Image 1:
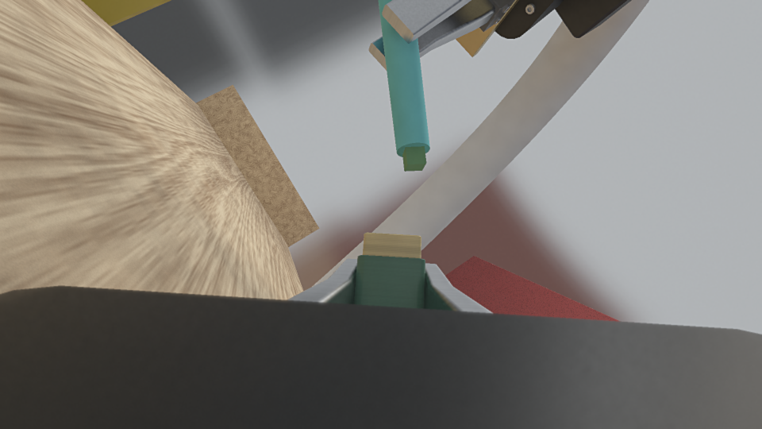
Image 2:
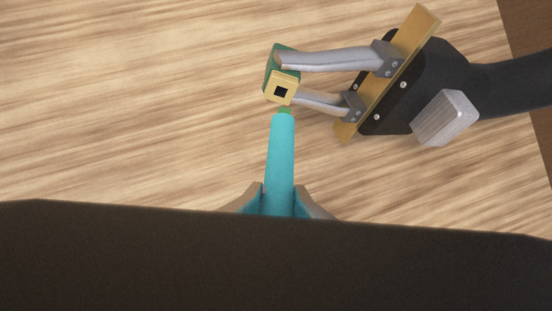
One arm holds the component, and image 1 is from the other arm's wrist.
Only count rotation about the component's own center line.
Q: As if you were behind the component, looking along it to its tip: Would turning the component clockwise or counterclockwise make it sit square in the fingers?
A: counterclockwise
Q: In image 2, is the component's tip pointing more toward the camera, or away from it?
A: away
